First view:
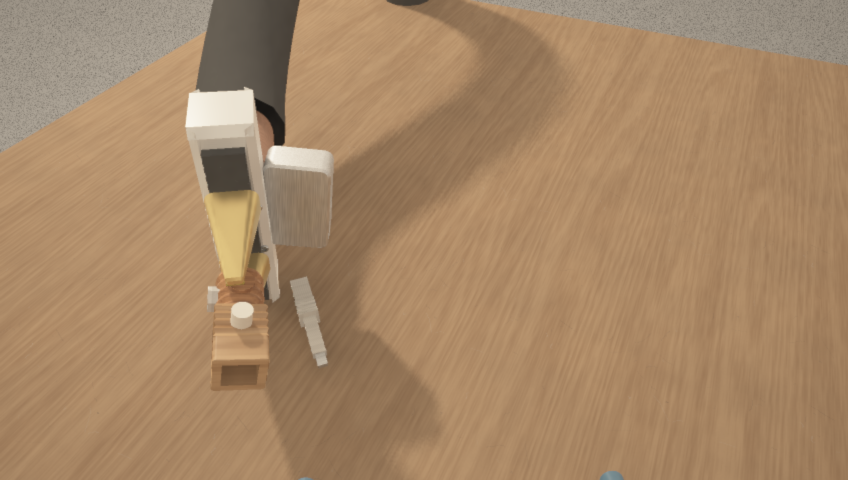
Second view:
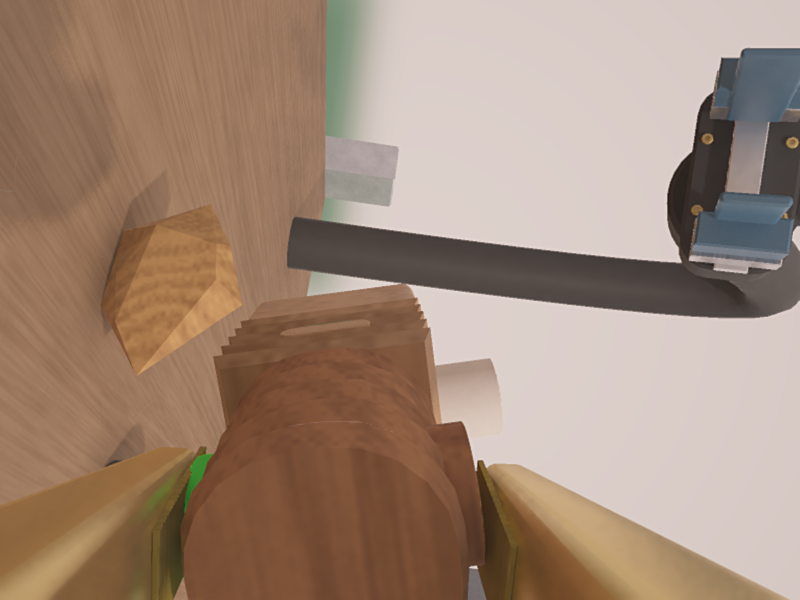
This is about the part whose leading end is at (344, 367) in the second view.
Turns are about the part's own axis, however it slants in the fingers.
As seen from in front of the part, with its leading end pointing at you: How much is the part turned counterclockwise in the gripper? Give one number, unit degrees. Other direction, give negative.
-11
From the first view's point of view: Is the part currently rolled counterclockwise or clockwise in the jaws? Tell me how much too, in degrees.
Clockwise, 11°
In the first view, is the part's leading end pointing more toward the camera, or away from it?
Toward
